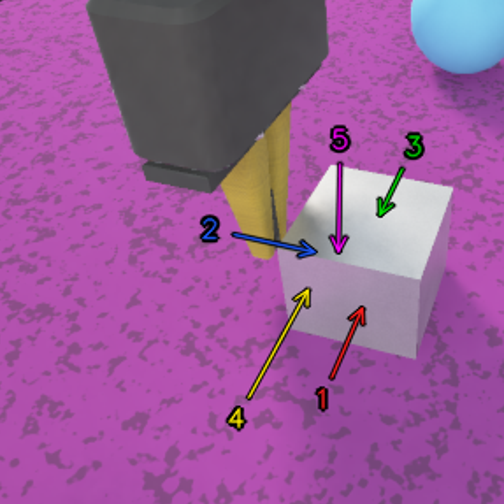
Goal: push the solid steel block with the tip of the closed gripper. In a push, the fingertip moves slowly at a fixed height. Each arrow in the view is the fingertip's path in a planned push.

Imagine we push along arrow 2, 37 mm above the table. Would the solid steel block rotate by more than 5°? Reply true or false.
true
